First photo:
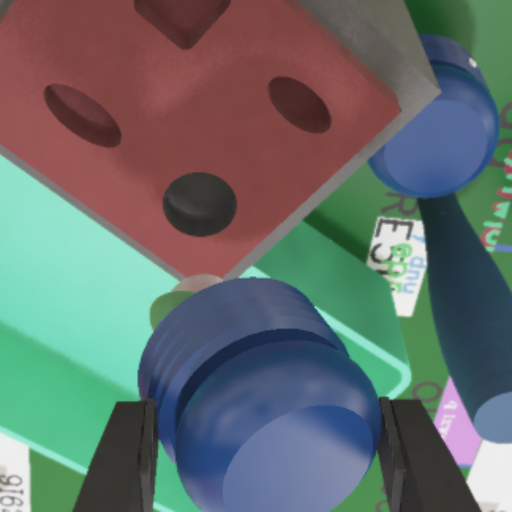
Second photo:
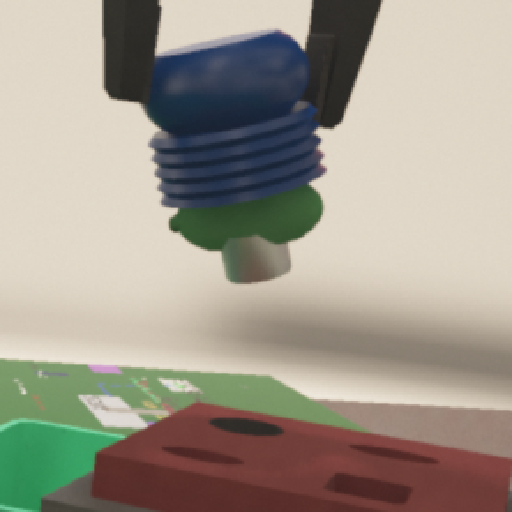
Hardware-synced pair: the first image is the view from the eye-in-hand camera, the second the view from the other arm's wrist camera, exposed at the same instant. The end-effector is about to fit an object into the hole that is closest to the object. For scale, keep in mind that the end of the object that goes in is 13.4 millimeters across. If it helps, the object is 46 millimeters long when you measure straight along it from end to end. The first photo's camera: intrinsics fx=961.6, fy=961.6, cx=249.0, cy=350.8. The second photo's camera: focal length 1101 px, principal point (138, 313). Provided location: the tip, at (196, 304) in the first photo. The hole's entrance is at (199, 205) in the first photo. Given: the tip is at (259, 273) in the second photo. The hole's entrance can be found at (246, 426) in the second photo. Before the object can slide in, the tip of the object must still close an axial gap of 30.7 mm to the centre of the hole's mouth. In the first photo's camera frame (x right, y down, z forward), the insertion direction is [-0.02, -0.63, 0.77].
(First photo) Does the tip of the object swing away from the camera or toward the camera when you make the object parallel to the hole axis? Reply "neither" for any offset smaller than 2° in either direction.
toward
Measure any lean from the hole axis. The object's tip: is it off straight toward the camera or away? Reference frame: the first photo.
Away, by 3°.
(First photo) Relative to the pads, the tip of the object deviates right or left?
left
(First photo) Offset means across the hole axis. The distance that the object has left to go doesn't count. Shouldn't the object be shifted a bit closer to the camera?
Yes
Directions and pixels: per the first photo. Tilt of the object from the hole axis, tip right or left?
left
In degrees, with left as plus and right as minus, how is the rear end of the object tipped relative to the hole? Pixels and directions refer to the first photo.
-20°
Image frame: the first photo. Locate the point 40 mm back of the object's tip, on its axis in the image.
(283, 444)
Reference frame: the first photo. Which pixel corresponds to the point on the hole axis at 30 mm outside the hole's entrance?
(196, 290)
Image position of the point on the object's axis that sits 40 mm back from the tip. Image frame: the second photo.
(221, 74)
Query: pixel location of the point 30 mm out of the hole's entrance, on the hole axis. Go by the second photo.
(264, 279)
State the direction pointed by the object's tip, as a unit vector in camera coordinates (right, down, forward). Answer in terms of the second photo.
[0.21, 0.94, 0.27]
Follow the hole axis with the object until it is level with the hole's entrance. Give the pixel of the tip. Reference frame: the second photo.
(241, 423)
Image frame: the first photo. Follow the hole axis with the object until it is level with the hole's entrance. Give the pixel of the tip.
(200, 215)
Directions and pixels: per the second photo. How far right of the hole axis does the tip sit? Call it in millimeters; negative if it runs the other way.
-1.2
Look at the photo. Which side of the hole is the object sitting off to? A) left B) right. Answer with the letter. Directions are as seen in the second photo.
A
